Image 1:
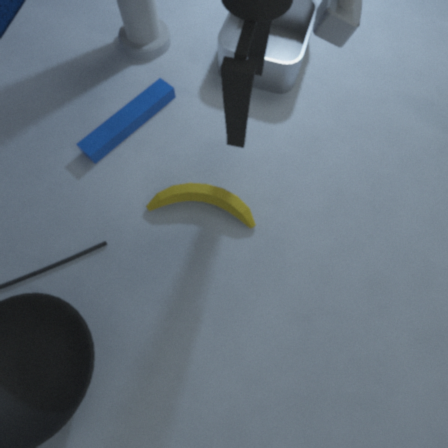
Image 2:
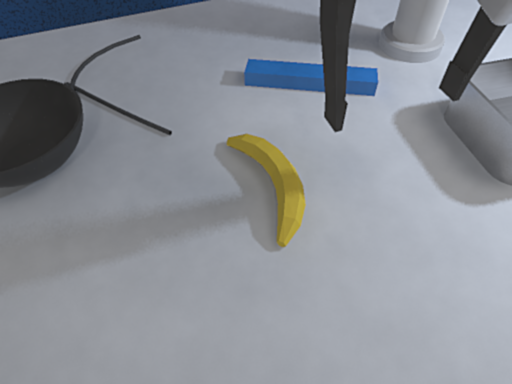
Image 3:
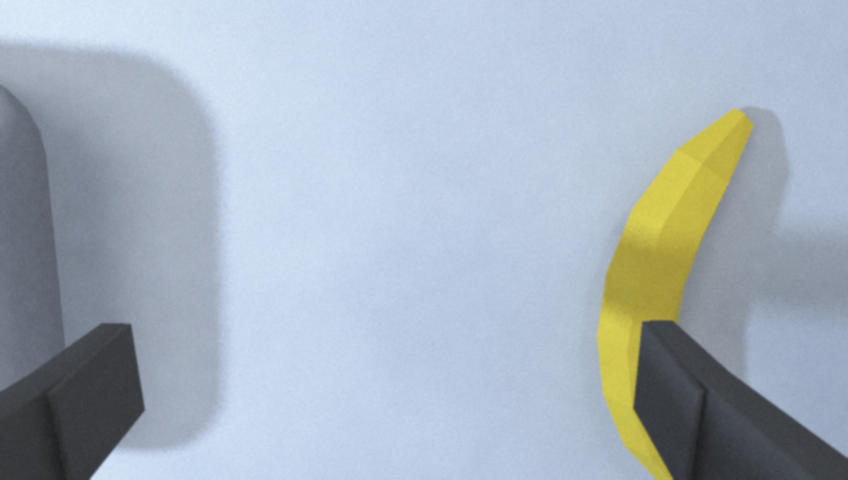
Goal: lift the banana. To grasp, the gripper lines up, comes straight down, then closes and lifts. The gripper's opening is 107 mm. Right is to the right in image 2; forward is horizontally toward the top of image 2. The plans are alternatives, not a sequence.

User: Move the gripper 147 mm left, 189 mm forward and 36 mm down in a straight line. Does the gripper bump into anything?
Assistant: No.

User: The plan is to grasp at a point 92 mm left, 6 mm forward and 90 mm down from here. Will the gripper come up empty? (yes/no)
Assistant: no

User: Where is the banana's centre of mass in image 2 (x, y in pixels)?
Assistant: (275, 175)

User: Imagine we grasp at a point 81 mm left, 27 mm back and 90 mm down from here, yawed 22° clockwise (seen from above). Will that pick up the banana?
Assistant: Yes

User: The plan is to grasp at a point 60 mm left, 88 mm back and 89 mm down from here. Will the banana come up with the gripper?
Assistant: No

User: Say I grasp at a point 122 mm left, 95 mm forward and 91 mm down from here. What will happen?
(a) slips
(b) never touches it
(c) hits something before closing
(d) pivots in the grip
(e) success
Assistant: b
